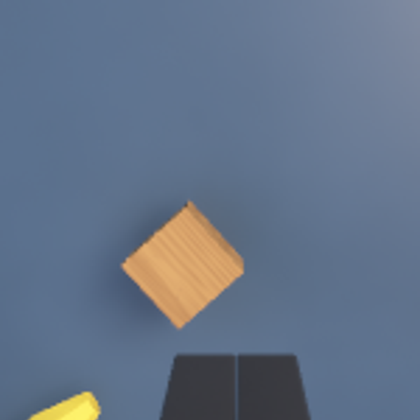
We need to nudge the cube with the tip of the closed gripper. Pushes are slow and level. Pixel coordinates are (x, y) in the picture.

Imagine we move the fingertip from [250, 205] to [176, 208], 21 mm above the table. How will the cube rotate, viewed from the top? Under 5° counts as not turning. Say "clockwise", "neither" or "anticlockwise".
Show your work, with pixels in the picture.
In the picture, it goes mostly left.
The center of mass is at [184, 262].
The push's line passes above the center of mass.
Pushing left, above the center of mass, turns it counterclockwise.
Answer: anticlockwise
